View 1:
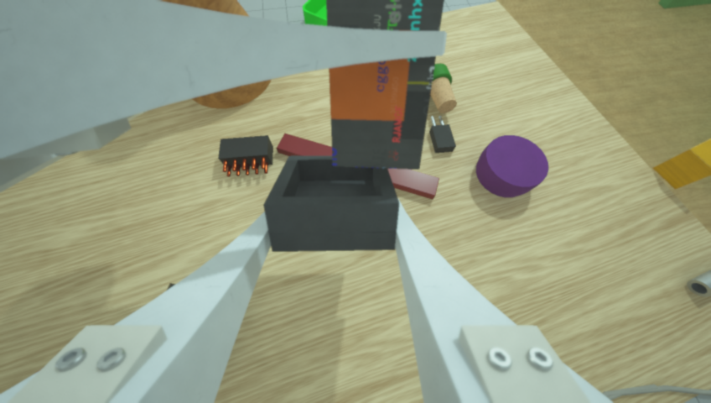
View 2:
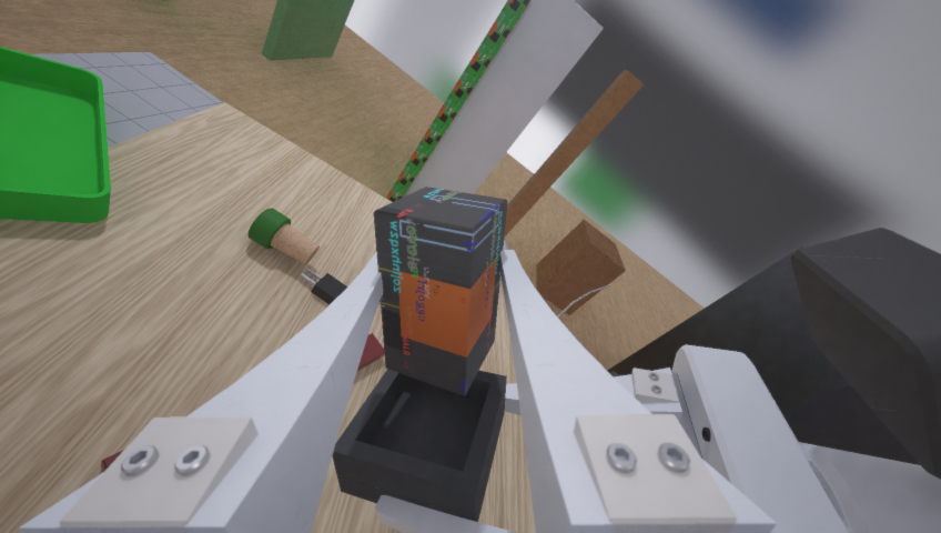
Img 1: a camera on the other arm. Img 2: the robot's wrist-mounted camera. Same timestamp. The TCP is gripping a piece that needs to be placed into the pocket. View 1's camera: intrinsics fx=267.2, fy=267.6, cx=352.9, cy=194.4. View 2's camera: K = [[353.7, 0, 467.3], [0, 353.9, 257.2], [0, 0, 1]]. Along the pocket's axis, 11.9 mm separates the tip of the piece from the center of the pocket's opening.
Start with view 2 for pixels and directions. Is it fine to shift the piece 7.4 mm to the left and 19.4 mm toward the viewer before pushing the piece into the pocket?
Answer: No. Swing the piece's rear end 2.1 degrees to the left, pivoting on its tip. Twist it 6.2 degrees anticlockwise, as seen from its rear end. Then make that move, and slide it straight in.
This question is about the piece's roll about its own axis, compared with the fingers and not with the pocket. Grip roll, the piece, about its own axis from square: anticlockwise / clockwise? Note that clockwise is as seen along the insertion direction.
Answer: clockwise
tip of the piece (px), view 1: (376, 152)
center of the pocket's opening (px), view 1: (334, 175)
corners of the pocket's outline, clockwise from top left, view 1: (297, 159), (373, 159), (382, 196), (281, 197)
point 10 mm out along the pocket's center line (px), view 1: (333, 156)
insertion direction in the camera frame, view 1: [0.00, 0.88, 0.48]
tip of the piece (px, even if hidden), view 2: (443, 355)
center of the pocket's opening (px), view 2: (428, 409)
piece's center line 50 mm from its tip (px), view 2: (444, 258)
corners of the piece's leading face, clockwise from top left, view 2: (427, 323), (492, 342), (463, 395), (388, 368)
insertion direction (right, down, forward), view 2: [0.00, 0.90, 0.43]
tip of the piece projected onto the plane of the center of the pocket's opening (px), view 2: (443, 374)
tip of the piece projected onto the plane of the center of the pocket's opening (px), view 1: (375, 174)
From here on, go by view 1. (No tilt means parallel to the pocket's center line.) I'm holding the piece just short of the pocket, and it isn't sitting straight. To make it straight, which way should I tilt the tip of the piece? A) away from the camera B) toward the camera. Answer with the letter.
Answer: B
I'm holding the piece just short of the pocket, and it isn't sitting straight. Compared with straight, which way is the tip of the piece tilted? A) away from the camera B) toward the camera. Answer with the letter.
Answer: A
